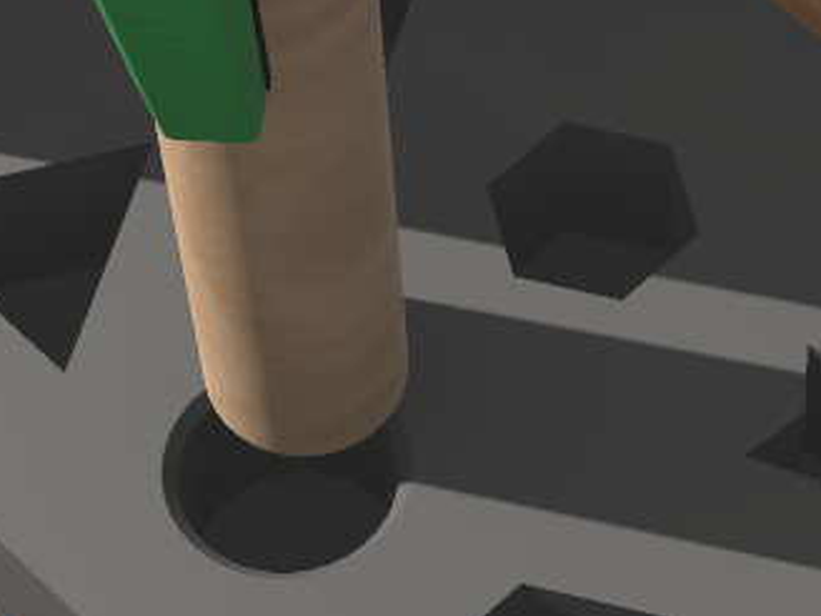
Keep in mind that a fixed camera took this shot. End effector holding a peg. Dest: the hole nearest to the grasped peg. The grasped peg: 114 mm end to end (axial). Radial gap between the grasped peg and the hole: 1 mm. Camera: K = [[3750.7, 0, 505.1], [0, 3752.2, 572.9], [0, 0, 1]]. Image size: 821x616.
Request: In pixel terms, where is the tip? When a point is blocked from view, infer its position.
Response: [306, 364]
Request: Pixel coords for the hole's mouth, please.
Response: [286, 467]
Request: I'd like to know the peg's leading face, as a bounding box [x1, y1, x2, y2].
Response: [203, 274, 408, 456]
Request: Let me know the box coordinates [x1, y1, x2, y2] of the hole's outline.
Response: [175, 372, 397, 565]
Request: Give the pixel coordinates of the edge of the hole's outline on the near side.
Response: [300, 565]
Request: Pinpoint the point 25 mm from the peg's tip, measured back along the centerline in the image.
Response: [293, 270]
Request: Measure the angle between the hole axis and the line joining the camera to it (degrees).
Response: 30
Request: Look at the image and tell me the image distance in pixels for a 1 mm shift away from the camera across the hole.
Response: 6.8
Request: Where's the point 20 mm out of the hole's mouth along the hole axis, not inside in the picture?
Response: [275, 387]
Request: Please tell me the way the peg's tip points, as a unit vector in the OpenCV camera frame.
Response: [0.01, 0.41, 0.91]
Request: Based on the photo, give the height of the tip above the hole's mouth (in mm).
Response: 1
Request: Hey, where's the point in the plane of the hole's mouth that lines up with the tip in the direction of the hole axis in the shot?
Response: [306, 368]
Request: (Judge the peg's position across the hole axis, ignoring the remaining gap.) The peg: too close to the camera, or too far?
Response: Too far
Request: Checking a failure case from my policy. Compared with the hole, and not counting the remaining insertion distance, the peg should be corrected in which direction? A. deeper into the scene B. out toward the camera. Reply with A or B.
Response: B
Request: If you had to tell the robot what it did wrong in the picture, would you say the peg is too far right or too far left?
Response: I'd say it's too far right.
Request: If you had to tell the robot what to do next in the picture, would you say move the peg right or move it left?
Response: I'd say move it left.
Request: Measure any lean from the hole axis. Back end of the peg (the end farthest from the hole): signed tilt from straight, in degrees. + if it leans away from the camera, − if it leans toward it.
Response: -4°
